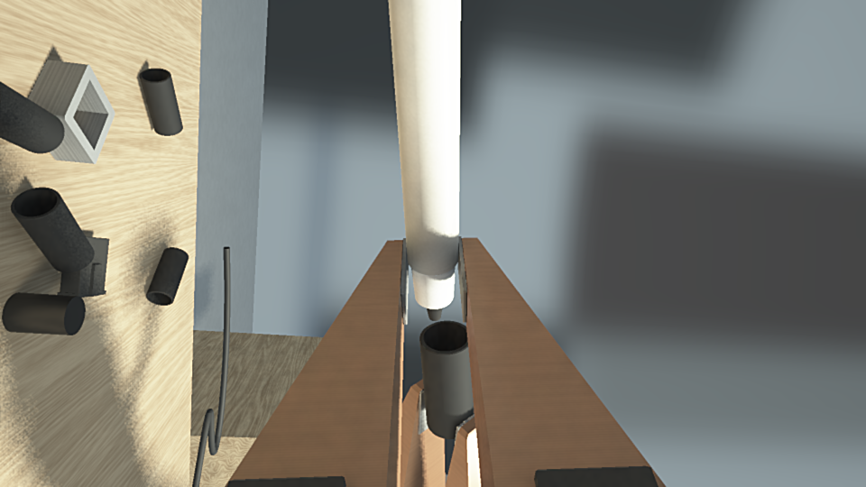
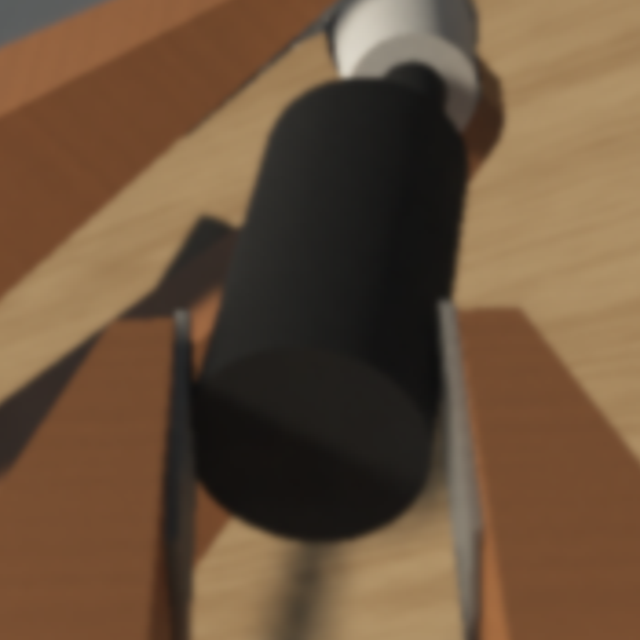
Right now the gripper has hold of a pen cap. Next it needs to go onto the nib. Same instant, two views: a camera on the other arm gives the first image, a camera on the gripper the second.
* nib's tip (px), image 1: [434, 316]
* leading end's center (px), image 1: [445, 336]
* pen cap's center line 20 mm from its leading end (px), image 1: [448, 384]
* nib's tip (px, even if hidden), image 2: [417, 139]
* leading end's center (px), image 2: [366, 165]
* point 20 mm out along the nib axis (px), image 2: [433, 253]
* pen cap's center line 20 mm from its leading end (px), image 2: [336, 308]
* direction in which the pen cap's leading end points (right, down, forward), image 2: [0.12, -0.57, 0.81]
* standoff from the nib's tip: 5.8 mm
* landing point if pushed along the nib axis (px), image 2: [364, 135]
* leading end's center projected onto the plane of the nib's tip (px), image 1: [445, 323]
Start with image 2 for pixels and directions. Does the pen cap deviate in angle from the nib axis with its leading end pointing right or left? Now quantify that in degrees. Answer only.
9 deg right
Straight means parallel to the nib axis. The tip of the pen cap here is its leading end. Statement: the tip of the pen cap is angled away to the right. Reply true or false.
true
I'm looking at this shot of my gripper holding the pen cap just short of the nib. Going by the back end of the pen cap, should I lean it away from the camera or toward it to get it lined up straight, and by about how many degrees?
Toward the camera, 4°
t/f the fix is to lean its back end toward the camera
true
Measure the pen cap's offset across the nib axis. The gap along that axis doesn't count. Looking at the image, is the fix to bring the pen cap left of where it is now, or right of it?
The fix is to bring it right.
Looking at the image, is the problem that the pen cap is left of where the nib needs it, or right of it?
It's left of it.
